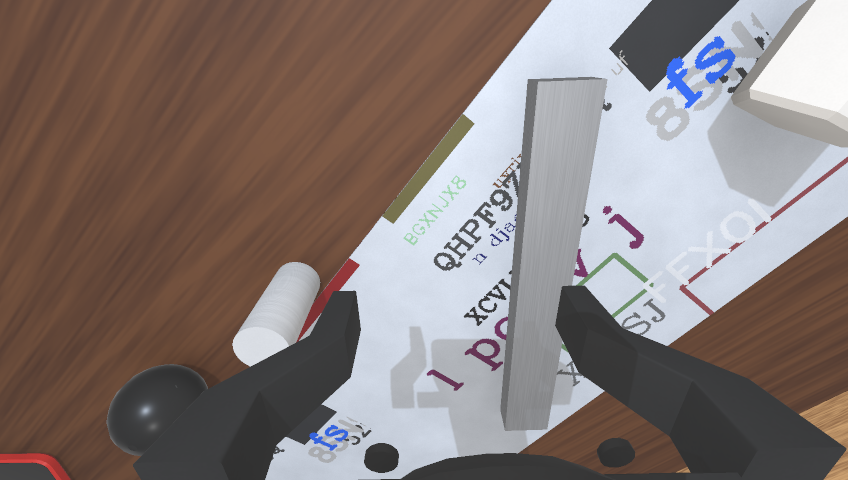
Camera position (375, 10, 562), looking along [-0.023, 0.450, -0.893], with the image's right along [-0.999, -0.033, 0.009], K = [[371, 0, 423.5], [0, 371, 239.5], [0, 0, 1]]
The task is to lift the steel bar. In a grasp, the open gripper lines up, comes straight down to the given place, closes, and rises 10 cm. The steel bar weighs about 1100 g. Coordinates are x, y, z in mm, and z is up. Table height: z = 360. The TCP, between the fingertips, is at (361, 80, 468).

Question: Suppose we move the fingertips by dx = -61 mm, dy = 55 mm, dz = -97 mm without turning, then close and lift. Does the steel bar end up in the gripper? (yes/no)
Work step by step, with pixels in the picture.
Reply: Open fingertips: (485, 287) and (587, 284)
Their height above the table: 12 mm
Way in: clear.
The fingers overlap it by 7 mm from their tips.
Width at the pads: 31 mm
Once gripped, the pads press on it head-on.
Weight: about 1100 g
Center of mass: (539, 289), 4 mm horizontally from the middle of where it's gripped
The pads can hold that.
Answer: yes
